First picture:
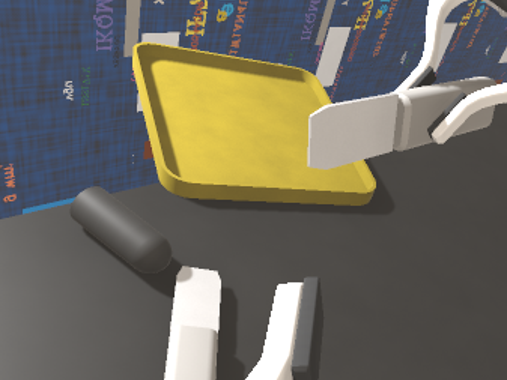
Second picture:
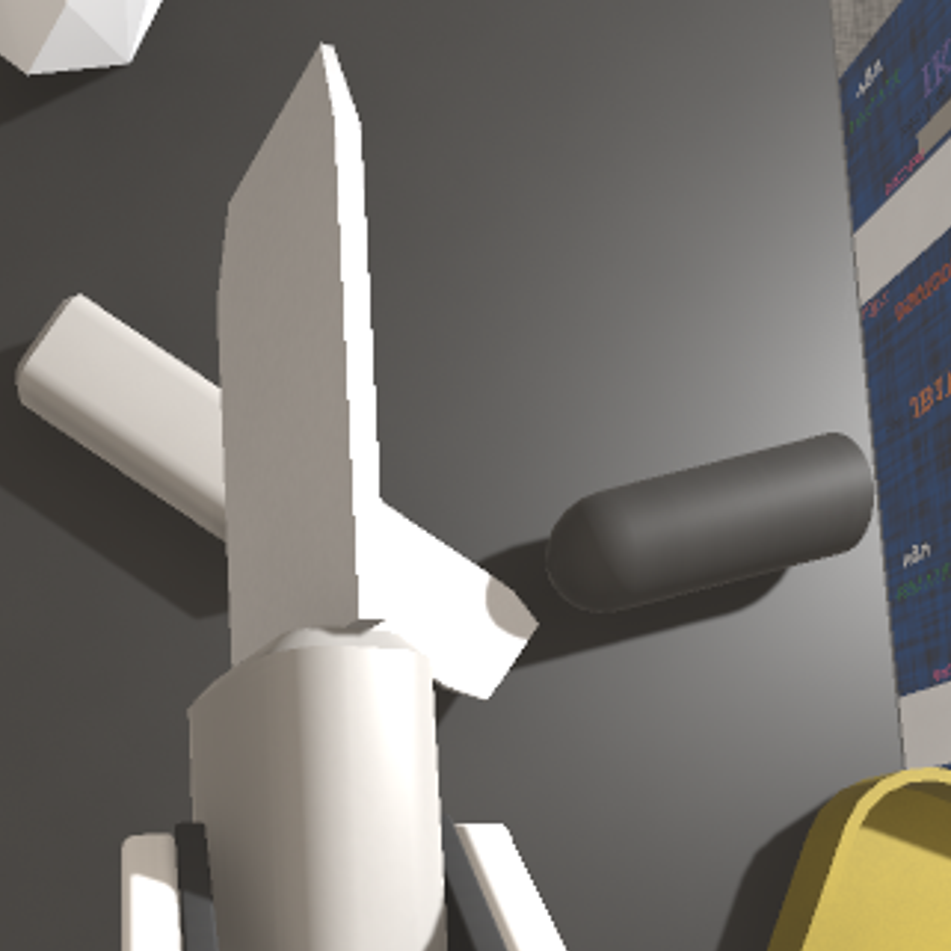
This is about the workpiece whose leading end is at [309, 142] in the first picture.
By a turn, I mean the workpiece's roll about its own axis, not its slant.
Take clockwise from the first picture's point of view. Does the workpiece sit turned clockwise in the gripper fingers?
no

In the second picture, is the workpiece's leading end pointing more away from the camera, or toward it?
away

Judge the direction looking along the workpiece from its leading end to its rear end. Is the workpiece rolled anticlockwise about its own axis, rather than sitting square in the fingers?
yes

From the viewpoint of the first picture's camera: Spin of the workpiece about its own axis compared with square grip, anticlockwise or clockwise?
anticlockwise

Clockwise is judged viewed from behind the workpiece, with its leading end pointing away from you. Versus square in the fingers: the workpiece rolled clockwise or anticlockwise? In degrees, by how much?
clockwise, 18.6°
